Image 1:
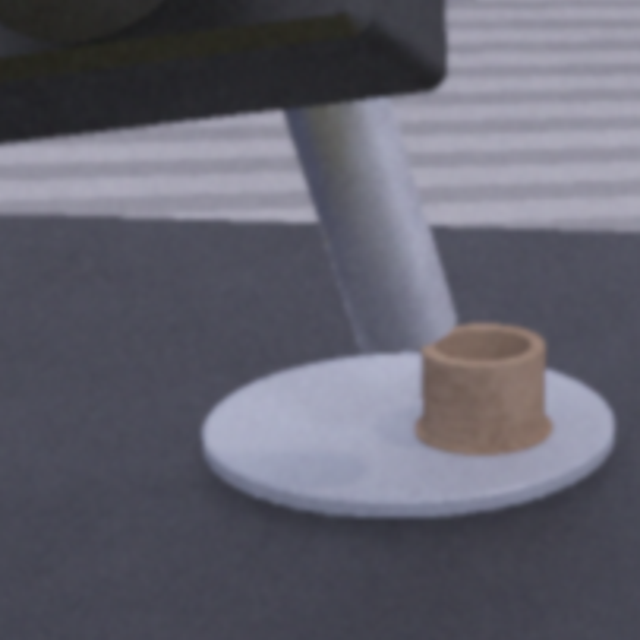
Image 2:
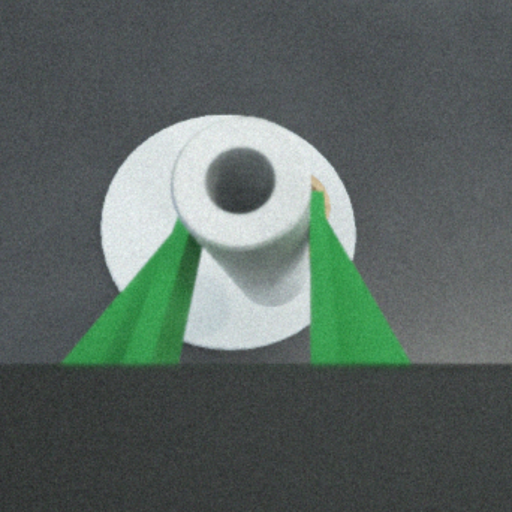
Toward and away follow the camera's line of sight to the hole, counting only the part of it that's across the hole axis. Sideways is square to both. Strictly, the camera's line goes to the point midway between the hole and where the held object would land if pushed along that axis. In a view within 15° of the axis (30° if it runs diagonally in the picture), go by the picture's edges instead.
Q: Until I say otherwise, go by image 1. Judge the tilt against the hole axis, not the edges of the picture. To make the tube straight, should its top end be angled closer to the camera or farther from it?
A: It should be angled farther from the camera.
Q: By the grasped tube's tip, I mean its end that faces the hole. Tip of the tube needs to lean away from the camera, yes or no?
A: No
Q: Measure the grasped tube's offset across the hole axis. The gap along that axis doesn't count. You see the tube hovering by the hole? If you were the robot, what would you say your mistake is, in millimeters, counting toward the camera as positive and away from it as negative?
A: +28.0 mm
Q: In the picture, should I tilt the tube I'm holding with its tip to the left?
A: Yes
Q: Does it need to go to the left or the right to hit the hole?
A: right
